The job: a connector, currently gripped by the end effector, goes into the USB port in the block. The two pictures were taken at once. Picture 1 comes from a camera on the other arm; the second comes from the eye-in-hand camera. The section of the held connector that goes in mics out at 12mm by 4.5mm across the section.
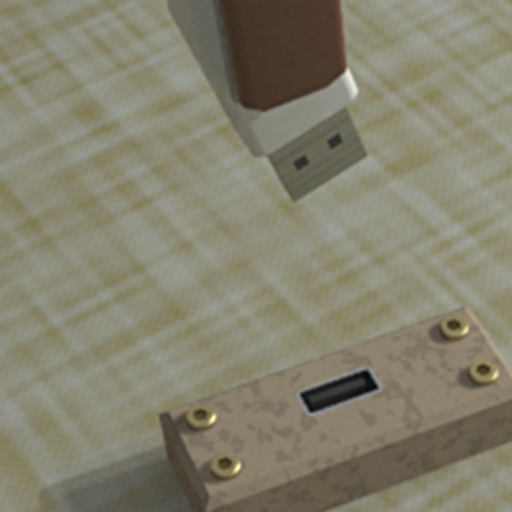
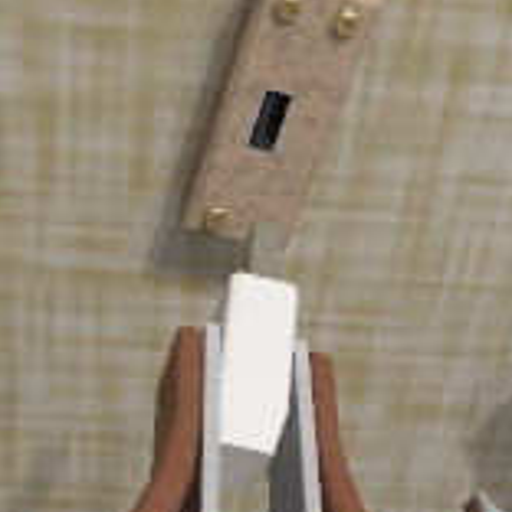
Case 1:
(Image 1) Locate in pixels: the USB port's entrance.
(339, 391)
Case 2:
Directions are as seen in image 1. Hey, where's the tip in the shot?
(325, 170)
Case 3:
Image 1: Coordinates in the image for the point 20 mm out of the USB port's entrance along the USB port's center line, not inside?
(336, 305)
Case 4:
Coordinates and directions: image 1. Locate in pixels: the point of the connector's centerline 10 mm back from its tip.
(300, 119)
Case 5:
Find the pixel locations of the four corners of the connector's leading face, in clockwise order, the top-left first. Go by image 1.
(281, 184), (355, 137), (369, 156), (294, 204)
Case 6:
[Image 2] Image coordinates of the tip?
(259, 242)
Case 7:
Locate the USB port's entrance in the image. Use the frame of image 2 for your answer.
(269, 121)
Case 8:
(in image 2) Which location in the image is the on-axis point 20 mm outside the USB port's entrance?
(275, 177)
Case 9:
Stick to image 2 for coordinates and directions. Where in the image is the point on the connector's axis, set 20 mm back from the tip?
(246, 353)
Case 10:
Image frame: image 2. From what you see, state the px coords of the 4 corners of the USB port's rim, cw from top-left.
(267, 88), (293, 95), (272, 153), (246, 146)
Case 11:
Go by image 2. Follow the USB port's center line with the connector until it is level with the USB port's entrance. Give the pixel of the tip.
(248, 113)
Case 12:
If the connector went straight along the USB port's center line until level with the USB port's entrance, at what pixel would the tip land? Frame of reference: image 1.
(331, 372)
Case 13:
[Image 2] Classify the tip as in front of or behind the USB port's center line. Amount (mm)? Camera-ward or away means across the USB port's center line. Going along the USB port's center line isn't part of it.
2.1 mm in front
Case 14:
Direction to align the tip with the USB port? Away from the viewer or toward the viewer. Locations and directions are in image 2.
away
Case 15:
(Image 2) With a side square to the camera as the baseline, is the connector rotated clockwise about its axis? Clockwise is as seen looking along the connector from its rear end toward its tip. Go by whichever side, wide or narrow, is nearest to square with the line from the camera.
yes
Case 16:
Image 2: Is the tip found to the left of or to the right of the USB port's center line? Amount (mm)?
3.6 mm left
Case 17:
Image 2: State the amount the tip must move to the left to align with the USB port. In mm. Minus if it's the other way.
-3.6
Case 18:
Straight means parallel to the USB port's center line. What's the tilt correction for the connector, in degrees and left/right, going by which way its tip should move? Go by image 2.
9° left
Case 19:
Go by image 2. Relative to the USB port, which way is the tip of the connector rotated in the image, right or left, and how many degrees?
Right, 9 degrees
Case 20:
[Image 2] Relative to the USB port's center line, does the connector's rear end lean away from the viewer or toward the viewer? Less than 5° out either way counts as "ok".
away
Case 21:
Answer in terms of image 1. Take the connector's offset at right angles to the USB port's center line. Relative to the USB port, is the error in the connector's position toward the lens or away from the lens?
Away from the lens
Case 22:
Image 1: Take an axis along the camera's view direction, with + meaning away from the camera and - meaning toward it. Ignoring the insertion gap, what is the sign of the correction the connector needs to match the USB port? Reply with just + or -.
-
